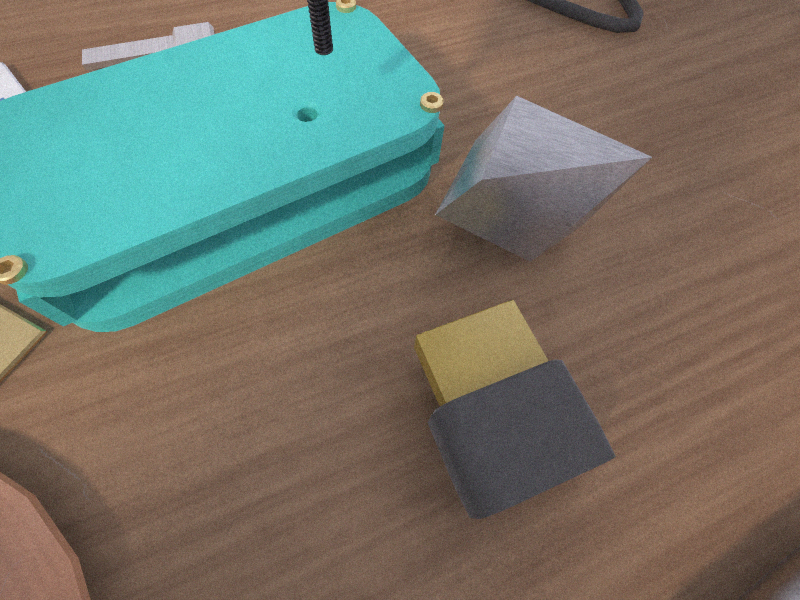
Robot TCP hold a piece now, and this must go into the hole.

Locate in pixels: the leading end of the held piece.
[324, 49]
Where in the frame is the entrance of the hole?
[306, 111]
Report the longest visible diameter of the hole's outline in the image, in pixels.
21 px
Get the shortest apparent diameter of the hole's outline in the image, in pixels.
15 px
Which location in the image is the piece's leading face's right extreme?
[333, 48]
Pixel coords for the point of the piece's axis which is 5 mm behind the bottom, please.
[320, 25]
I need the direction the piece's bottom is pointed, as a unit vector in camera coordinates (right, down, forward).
[-0.03, 0.44, 0.90]
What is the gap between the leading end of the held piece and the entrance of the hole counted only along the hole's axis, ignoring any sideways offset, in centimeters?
1.5 cm
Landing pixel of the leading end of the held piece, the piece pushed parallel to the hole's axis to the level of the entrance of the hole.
[331, 111]
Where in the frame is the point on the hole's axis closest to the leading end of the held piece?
[294, 49]
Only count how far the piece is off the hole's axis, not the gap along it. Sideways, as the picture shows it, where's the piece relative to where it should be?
Too far right
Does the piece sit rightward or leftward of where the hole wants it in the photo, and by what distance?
Rightward, 6 mm
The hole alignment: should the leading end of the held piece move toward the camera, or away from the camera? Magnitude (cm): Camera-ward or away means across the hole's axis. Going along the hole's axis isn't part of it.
Away, 0.1 cm
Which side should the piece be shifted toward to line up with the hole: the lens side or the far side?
the far side
